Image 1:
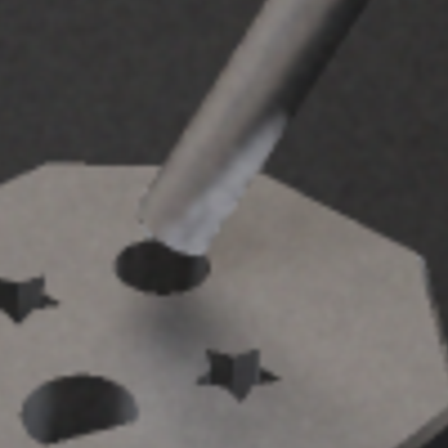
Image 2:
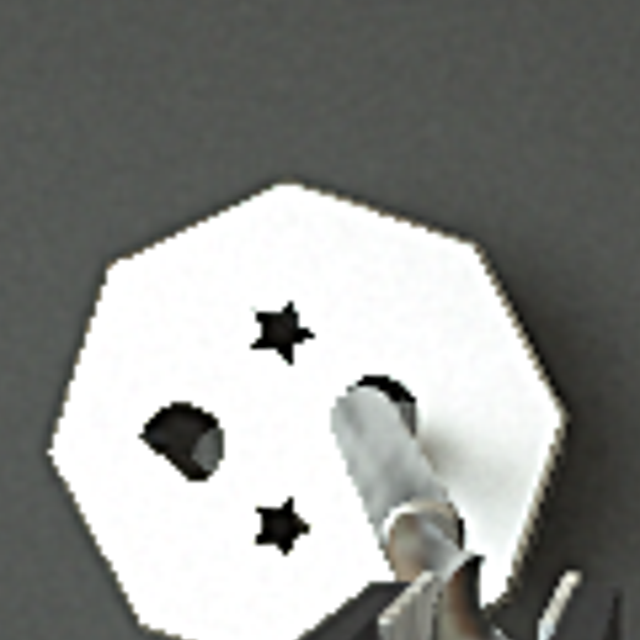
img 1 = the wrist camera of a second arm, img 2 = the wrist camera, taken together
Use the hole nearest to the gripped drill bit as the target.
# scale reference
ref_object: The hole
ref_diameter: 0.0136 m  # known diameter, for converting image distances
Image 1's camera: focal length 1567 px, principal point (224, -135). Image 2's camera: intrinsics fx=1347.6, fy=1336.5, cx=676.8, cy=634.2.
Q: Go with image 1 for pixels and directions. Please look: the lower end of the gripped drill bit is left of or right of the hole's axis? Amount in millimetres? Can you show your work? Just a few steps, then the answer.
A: Leading end at (167, 234), hole at (162, 266)
Gap along the axis ≈ 6.6 mm
Pushed straight in, it lands at (166, 274)
Its miss has a component of 4.6 px right
Scale that way ≈ 7.13 px/mm
Offset = 4.6 / 7.13 = 0.6 mm
Answer: right, 0.6 mm
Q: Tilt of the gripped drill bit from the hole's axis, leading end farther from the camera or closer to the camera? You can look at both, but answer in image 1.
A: closer
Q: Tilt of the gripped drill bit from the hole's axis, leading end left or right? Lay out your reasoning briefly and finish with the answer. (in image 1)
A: Leading end at (167, 234)
30 mm back along its center line: (280, 59)
If it were straight, that would be at (174, 38)
The difference has a component of 106.9 px right
At about 7.51 px/mm, that's 106.9 / 7.51 = 14.2 mm
Its rear end leans asin(14.2 / 30) = 28° that way, so its leading end points left
Answer: left
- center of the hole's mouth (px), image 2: (378, 414)
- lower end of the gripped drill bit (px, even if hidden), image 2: (362, 418)
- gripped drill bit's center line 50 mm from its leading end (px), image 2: (416, 525)
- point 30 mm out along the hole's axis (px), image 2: (348, 388)
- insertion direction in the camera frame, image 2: [-0.07, -0.03, 1.00]
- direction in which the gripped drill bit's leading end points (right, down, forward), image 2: [-0.34, -0.42, 0.84]
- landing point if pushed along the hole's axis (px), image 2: (368, 423)
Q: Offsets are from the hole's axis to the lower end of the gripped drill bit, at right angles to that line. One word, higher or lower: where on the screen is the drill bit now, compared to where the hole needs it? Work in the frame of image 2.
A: lower
